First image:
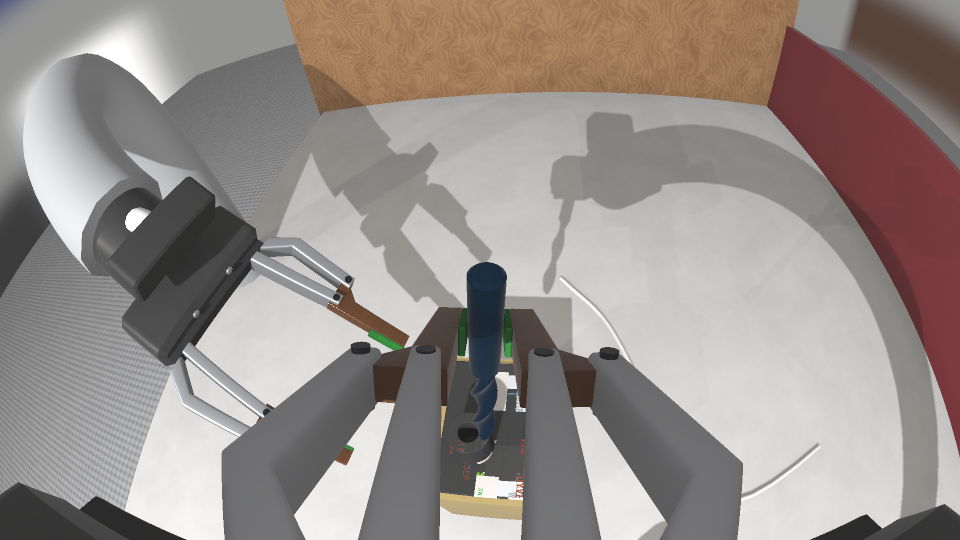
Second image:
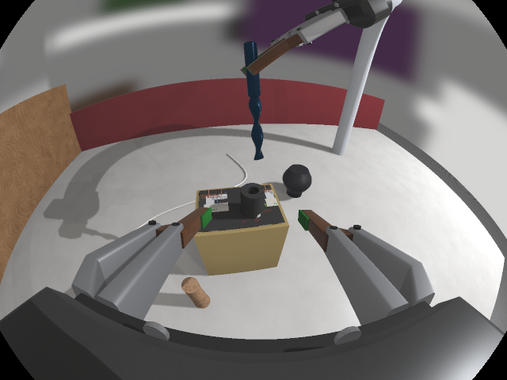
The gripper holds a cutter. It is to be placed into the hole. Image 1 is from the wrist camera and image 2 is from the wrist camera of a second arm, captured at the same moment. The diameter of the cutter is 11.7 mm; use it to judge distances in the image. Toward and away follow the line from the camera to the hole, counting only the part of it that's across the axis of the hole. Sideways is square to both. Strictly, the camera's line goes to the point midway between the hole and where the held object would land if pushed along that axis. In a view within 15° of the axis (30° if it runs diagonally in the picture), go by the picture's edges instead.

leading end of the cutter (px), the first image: (483, 430)
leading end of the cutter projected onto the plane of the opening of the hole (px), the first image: (488, 445)
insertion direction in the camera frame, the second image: [-0.04, 0.77, 0.63]
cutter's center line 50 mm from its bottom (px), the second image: (255, 110)
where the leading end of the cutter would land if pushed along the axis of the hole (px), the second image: (257, 182)
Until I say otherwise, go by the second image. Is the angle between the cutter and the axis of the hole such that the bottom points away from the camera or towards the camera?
towards
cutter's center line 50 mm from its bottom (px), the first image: (484, 384)
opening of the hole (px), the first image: (468, 432)
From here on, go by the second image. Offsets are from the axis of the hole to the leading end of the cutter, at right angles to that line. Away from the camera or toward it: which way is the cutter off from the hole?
away
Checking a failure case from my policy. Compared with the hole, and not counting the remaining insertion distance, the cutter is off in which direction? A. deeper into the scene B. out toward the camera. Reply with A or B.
A
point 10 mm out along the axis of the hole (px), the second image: (253, 182)
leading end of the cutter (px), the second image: (258, 158)
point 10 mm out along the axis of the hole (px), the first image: (465, 426)
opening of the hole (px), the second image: (252, 190)
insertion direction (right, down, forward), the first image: [0.10, 0.65, 0.75]
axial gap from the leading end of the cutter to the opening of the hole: 30.5 mm
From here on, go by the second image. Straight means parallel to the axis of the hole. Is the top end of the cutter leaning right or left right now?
Left
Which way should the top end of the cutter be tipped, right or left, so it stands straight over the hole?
It should be tipped right.
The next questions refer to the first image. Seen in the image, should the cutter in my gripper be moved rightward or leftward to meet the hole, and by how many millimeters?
Leftward, 8.0 mm
